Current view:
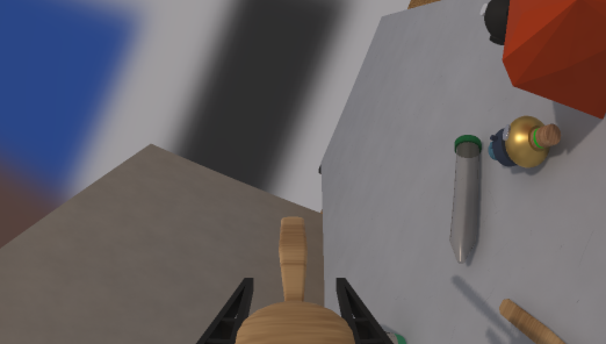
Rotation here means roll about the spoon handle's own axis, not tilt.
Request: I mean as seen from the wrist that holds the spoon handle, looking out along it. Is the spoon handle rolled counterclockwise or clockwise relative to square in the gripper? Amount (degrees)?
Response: 0°
